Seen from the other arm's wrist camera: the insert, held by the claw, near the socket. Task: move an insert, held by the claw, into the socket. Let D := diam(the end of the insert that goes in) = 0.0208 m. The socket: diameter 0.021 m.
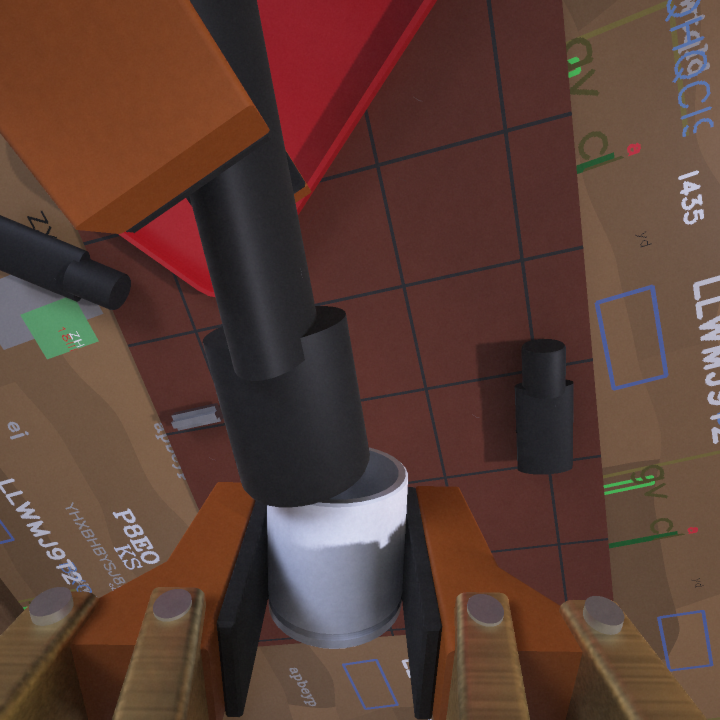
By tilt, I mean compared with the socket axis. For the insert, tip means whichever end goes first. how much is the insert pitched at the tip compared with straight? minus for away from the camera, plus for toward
-6°

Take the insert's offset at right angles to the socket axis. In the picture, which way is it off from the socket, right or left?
left

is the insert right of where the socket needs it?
no

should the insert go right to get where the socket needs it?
yes

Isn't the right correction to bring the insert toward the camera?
No

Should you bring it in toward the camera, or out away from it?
Out away from it

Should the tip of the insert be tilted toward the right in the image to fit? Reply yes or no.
no
